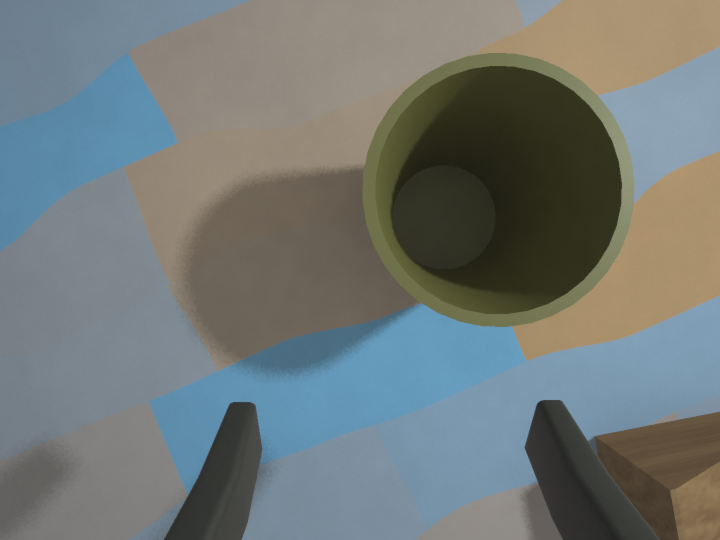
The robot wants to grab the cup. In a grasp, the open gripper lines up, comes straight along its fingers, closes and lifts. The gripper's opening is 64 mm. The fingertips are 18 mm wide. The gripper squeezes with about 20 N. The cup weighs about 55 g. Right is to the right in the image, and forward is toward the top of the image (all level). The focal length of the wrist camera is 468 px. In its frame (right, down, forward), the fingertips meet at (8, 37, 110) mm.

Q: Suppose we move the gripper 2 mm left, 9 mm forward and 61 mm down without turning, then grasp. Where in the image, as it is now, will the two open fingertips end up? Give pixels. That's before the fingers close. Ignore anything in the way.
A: (285, 343) and (460, 342)

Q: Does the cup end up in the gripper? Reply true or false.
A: false
